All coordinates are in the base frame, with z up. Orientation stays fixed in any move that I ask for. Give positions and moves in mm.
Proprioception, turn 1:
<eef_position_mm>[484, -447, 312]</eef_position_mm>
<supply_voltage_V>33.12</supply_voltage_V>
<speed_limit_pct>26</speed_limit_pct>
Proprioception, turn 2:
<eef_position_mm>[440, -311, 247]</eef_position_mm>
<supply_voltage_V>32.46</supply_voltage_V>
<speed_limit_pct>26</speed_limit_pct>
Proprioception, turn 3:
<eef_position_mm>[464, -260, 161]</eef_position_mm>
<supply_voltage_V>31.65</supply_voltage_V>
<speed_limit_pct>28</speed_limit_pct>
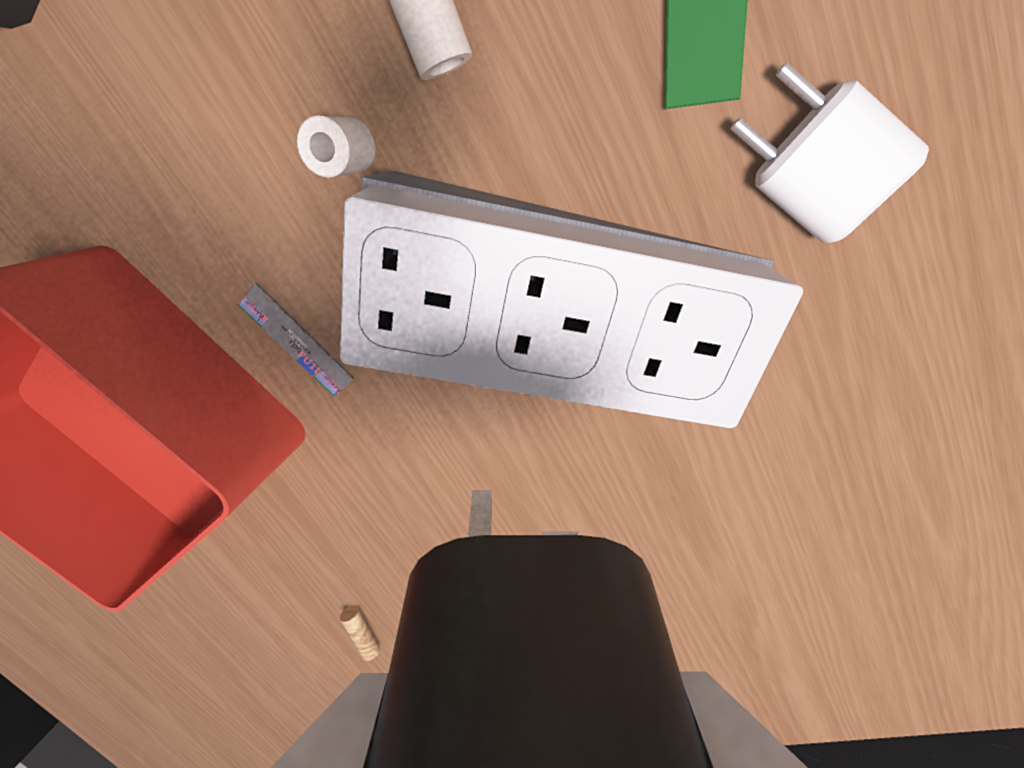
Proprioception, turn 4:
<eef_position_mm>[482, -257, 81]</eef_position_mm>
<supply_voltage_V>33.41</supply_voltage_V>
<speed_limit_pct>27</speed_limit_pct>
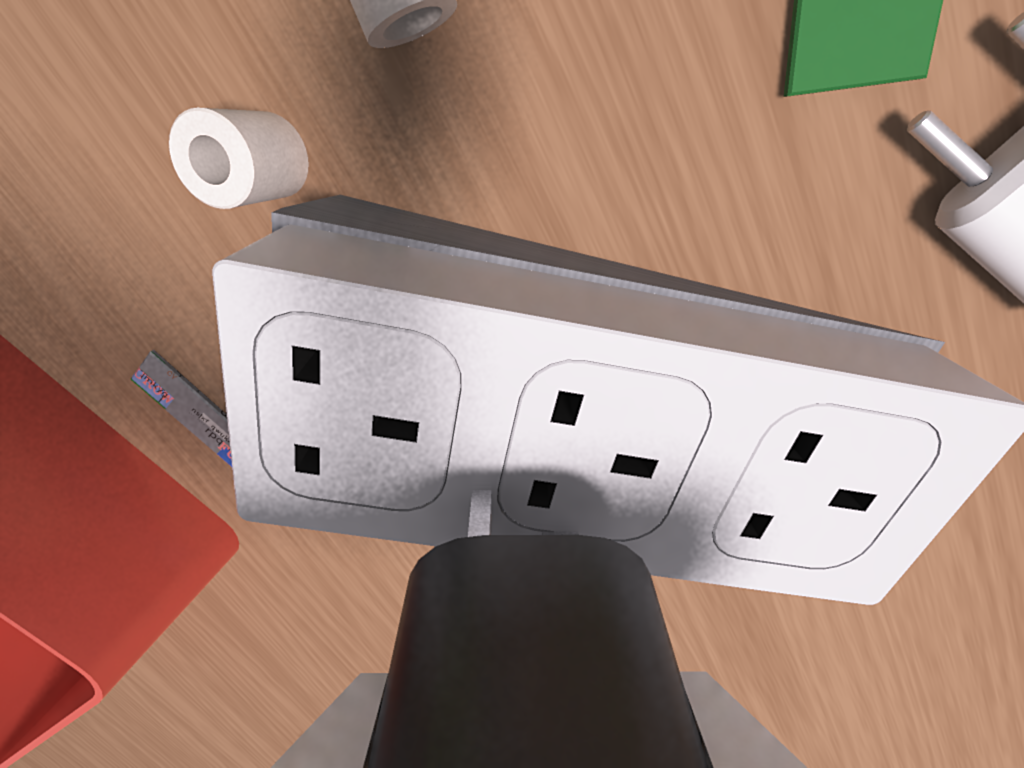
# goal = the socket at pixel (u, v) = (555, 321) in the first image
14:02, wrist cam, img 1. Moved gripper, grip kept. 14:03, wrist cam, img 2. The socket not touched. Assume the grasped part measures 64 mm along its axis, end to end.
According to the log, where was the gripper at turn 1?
[484, -447, 312]
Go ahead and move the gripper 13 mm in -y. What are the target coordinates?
[482, -270, 81]
